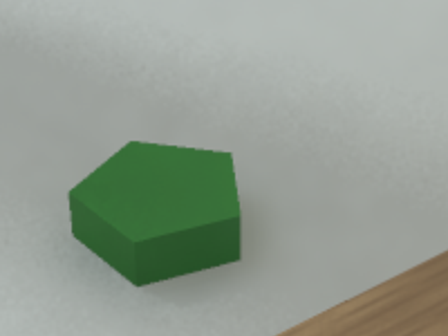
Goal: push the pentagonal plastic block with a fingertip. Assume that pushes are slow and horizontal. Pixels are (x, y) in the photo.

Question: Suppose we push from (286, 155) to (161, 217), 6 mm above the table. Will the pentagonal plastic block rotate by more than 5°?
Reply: No
